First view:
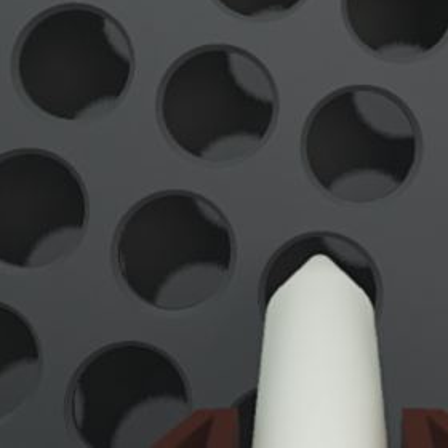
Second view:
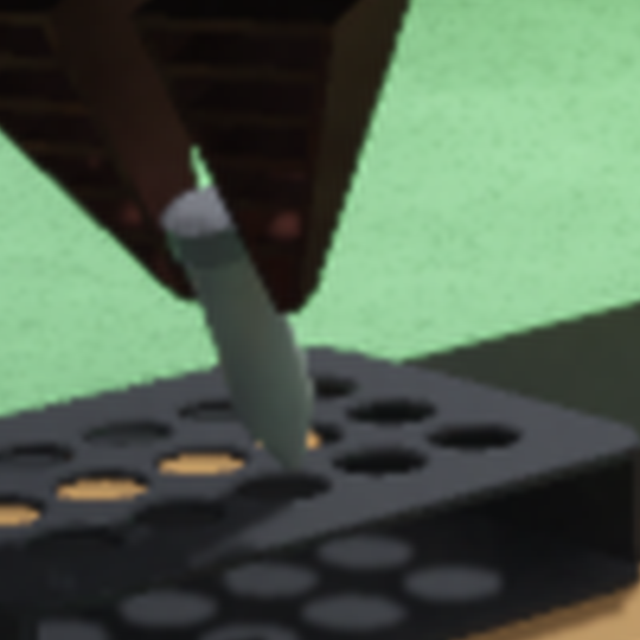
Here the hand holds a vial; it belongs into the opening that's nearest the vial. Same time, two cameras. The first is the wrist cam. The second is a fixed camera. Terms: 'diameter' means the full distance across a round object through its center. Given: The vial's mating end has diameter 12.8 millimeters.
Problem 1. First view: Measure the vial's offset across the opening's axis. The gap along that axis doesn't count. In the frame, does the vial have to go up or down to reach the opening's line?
It has to go down in the frame.
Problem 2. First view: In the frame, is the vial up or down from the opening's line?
It's up from the line in the frame.
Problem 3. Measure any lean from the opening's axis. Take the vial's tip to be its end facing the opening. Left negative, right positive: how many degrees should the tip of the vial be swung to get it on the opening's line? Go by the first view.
-2°
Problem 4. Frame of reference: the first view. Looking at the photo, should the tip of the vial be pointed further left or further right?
It should be pointed further left.
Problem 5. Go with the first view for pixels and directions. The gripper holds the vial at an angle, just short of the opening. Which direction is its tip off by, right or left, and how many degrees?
Right, 2 degrees
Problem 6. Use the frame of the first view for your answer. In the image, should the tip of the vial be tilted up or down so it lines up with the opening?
down
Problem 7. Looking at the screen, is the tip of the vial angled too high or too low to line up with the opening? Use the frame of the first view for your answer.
Too high
